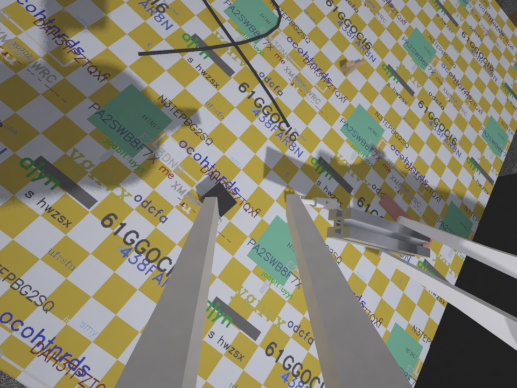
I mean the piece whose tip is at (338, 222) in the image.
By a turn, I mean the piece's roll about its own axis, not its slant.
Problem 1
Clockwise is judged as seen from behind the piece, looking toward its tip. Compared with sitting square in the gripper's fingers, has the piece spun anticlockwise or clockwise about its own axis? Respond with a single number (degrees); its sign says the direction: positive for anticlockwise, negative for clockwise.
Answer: -28
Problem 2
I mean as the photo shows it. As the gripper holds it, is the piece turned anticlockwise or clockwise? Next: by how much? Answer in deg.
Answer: anticlockwise, 28°
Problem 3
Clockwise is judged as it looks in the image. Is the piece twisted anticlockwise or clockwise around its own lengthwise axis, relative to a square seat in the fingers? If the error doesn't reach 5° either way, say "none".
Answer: anticlockwise
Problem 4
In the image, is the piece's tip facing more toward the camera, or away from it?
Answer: toward
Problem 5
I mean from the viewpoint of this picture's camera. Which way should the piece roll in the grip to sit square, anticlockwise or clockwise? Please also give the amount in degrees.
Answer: clockwise, 28°
